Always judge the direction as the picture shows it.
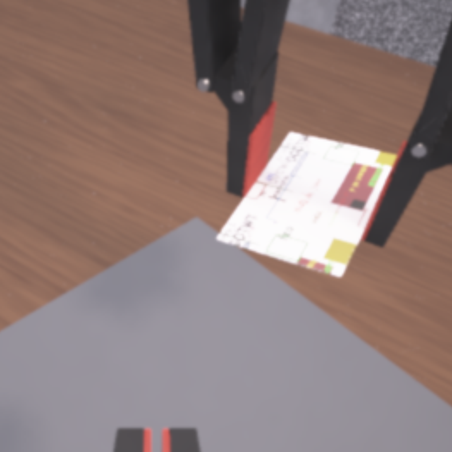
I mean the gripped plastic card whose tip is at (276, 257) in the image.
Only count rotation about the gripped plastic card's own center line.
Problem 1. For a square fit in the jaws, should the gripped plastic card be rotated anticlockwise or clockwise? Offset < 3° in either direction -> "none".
Clockwise

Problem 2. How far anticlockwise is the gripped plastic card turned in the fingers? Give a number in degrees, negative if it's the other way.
6
